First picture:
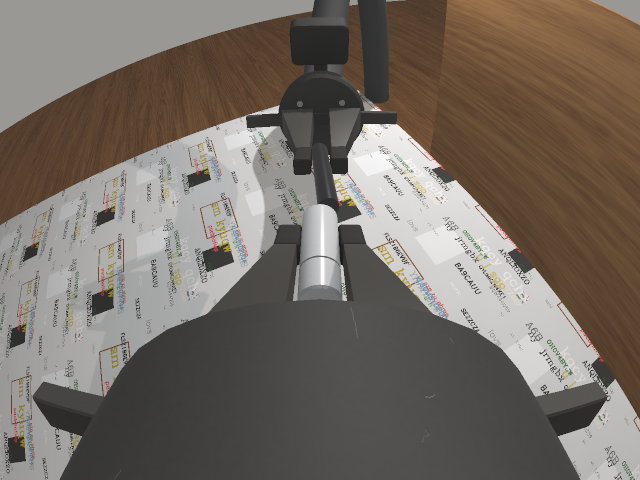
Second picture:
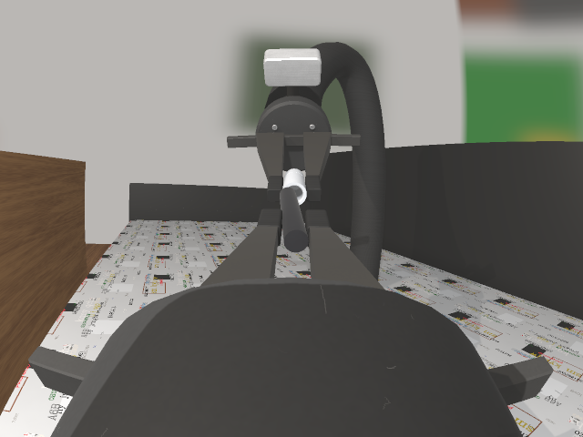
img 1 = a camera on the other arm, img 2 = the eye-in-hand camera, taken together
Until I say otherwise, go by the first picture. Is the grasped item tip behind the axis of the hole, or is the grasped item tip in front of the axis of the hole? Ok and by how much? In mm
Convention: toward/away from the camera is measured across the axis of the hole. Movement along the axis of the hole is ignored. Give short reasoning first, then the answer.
The first picture: tip at (328, 207), hole at (319, 218)
The second picture: tip at (287, 195), hole at (294, 194)
Let g be the gap along the axis, d the offset away from the first picture's camera, and s the offset to the right in the first picture
s ≈ 3.9 mm
In the first picture it looks 5.2 mm out along the axis: 0.58 g - 0.82 d + 0.02 s = 5.2
In the second picture it looks 0.4 mm out along the axis: 0.26 g + 0.97 d - 0.02 s = 0.4
Solving: g = 6.9 mm, d = -1.4 mm
Answer: in front, 1.4 mm
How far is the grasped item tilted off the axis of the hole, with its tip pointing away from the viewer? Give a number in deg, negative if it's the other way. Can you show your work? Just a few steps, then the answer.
Tip at (328, 207)
50 mm back along its center line: (320, 160)
If it were straight, that would be at (326, 159)
The difference has a component of 1.1 px away from the viewer
At about 1.56 px/mm, that's 1.1 / 1.56 = 0.7 mm
Its back end leans asin(0.7 / 50) = 1° that way, so its tip points toward the viewer
Answer: -1
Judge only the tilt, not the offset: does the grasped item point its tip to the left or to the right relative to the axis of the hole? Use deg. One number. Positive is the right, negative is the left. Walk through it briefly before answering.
Tip at (328, 207)
50 mm back along its center line: (320, 160)
If it were straight, that would be at (326, 159)
The difference has a component of 5.9 px to the left
At about 1.75 px/mm, that's 5.9 / 1.75 = 3.4 mm
Its back end leans asin(3.4 / 50) = 4° that way, so its tip points to the right
Answer: 4
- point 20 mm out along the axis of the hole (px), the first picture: (319, 194)
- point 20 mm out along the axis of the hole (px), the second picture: (294, 203)
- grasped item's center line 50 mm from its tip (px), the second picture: (293, 226)
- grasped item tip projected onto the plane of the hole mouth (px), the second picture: (288, 192)
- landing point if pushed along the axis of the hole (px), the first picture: (328, 216)
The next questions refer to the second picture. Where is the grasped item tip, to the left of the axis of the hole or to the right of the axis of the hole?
left
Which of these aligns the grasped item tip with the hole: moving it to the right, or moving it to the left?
right
